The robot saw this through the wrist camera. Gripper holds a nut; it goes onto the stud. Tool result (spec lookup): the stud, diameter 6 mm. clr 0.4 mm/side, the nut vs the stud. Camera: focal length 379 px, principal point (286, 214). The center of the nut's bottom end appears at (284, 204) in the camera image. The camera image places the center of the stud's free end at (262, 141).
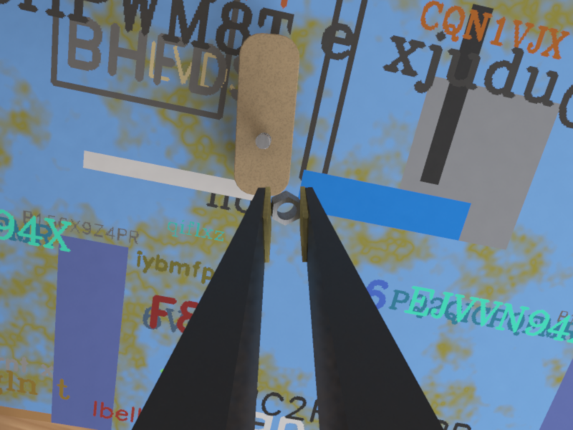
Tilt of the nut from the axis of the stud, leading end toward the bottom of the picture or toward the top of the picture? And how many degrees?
up, 15 degrees
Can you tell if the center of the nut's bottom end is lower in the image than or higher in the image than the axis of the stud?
lower
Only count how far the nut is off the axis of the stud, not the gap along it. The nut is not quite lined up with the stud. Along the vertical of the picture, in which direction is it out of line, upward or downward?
Downward
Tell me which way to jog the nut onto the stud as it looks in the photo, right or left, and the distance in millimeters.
Left, 8.3 millimeters
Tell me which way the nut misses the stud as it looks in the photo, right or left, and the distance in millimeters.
Right, 8.3 millimeters
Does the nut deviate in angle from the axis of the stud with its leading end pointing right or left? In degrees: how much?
left, 11 degrees
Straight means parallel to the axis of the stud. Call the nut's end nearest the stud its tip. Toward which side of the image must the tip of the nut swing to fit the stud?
Right
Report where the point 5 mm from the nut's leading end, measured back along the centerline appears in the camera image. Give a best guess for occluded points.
(286, 211)
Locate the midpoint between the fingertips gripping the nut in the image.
(285, 207)
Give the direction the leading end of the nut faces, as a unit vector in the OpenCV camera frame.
[-0.19, -0.51, 0.84]
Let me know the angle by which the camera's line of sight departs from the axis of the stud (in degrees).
6 degrees
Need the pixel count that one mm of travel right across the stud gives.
2.6
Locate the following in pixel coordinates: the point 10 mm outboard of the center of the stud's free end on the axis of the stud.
(261, 144)
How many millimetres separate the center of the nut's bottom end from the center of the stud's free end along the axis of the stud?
Can't tell exactly when looking along the axis: about 10 to 26 mm. A side view would settle it.
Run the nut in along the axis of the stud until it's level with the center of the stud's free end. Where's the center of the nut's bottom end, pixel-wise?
(284, 190)
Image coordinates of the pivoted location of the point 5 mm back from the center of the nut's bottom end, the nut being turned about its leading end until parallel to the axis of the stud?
(284, 207)
